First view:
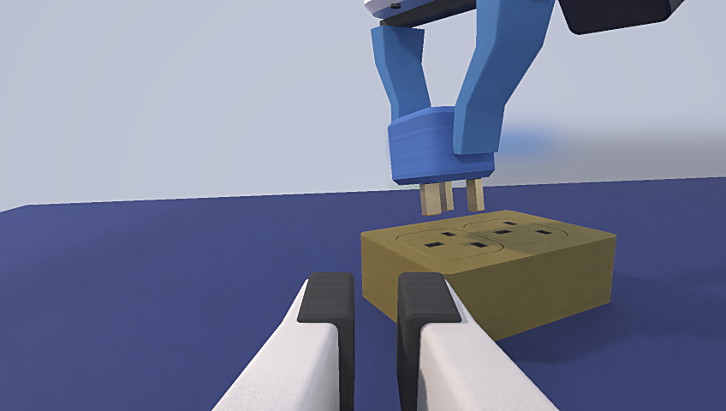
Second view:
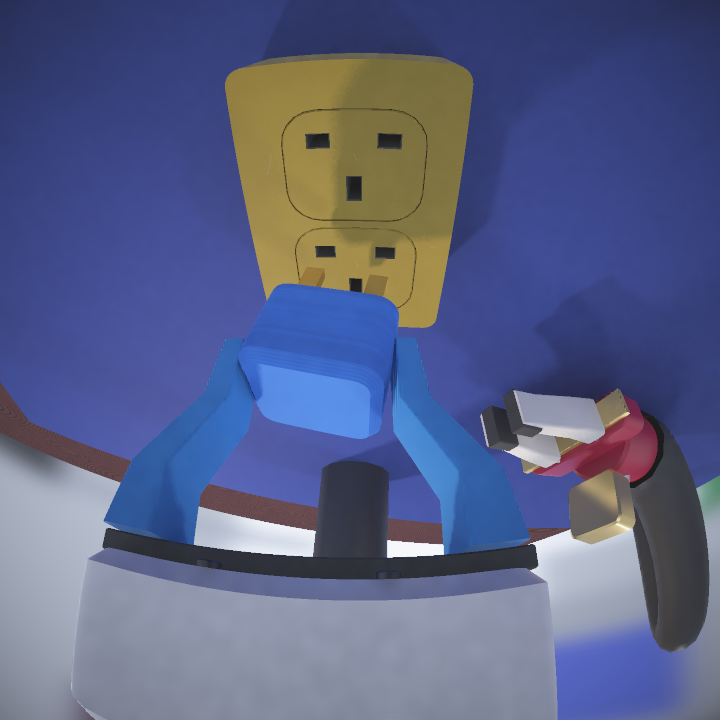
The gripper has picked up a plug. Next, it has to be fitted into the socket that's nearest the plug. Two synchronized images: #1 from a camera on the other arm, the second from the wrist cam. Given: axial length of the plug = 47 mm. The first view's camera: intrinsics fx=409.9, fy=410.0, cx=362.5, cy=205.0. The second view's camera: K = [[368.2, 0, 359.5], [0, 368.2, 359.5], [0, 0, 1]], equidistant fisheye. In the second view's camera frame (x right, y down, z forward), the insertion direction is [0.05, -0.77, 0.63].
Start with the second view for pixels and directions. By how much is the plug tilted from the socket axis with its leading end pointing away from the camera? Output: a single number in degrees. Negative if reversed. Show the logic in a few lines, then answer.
If it were straight, the plug would be seen about 41° from end-on
It's seen about 43° from end-on
Its tail end leans 43 - 41 = 2° further from the camera, so its leading end points nearer to the camera
Final answer: -2

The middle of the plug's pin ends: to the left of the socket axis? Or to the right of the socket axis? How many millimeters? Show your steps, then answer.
Leading end at (347, 295), socket at (355, 272)
Gap along the axis ≈ 13.8 mm
Pushed straight in, it lands at (350, 272)
Its miss has a component of 4.9 px to the left
Scale that way ≈ 2.6 px/mm
Offset = 4.9 / 2.6 = 1.9 mm
Final answer: Left, 1.9 mm
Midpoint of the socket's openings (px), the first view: (447, 242)
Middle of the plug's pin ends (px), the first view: (444, 213)
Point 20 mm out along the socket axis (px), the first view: (448, 200)
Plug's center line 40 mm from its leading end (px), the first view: (437, 128)
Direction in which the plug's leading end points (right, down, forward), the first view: [0.10, 0.99, 0.05]
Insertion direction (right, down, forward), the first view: [0.02, 0.98, 0.19]
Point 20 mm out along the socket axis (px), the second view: (352, 307)
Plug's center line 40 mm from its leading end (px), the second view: (315, 385)
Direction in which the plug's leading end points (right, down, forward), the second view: [0.21, -0.76, 0.61]
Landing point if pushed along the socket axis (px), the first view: (444, 241)

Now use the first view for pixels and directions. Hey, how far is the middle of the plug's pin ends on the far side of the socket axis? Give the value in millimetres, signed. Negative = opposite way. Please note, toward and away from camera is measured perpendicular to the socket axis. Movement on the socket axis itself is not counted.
1.4

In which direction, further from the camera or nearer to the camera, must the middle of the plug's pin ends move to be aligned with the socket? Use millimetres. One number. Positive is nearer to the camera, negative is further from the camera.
1.4

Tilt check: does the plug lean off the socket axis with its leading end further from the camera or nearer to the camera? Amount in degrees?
Nearer, 7 degrees
